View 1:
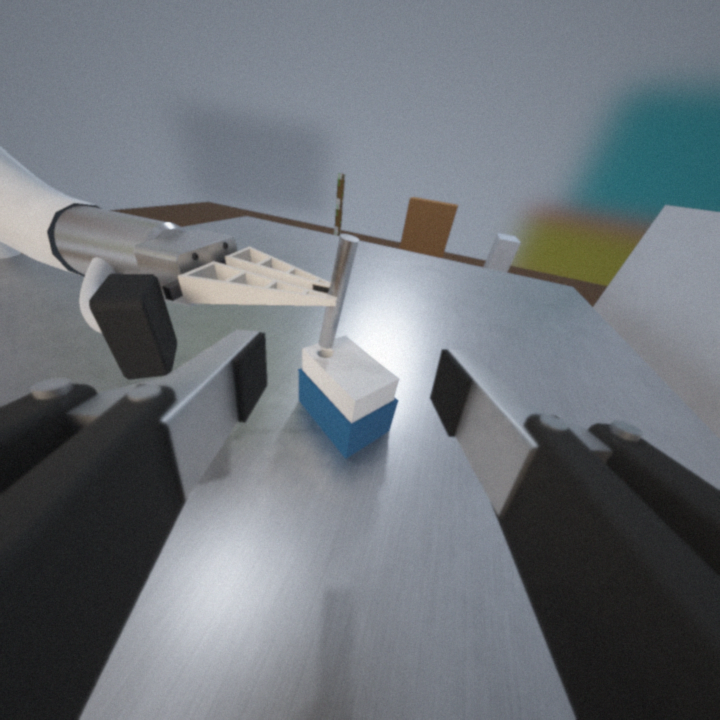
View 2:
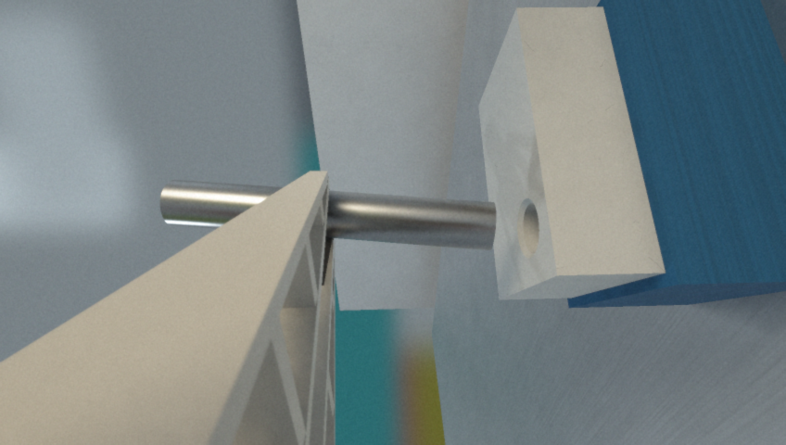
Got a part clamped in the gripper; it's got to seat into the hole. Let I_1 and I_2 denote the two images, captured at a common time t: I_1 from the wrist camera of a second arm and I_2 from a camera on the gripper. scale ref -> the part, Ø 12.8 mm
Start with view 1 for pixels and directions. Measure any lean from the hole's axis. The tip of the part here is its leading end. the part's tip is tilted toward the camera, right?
no
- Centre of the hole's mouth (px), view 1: (325, 352)
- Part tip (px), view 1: (325, 344)
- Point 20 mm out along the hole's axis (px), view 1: (326, 333)
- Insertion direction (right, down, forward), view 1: [-0.12, 0.79, 0.59]
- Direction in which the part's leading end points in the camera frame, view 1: [-0.26, 0.74, 0.62]
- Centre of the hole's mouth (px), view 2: (527, 228)
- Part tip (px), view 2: (491, 226)
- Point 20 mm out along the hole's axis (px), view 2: (451, 229)
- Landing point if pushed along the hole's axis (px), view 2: (527, 225)
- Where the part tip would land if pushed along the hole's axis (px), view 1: (325, 353)

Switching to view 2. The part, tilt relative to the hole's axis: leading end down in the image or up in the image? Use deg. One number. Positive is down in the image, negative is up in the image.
6

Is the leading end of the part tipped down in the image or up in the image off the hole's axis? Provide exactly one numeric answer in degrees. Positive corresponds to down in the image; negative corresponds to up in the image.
6

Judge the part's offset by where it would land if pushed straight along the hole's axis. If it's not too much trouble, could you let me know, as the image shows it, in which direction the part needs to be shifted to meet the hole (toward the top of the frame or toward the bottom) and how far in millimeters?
Toward the bottom of the frame, 0.7 mm

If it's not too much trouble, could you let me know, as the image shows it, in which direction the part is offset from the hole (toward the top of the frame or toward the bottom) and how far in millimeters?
Toward the top of the frame, 0.7 mm
